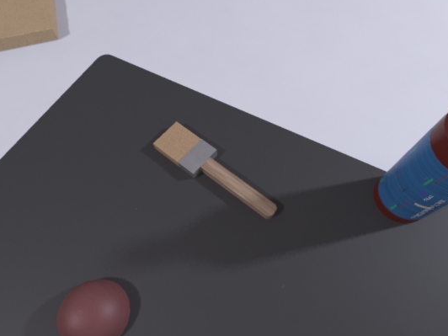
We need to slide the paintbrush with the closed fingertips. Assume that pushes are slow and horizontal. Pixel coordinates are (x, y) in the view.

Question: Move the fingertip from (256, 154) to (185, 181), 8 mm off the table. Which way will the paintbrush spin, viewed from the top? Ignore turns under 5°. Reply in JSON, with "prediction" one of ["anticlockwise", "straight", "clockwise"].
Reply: {"prediction": "clockwise"}
